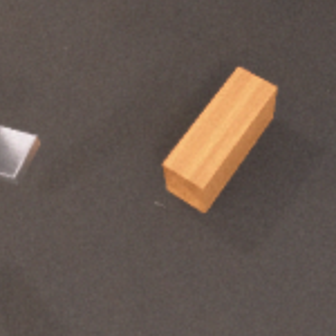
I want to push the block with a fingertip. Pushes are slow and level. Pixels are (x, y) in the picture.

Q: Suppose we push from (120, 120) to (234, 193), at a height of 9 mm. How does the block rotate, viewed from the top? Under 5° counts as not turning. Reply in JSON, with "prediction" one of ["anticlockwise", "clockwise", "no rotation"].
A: {"prediction": "anticlockwise"}
